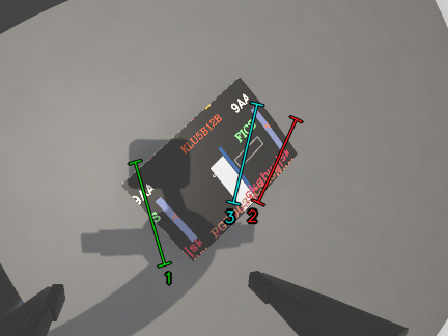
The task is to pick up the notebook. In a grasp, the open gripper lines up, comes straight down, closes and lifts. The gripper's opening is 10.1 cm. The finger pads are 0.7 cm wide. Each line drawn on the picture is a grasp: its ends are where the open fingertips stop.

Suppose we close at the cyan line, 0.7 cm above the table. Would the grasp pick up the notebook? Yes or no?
No
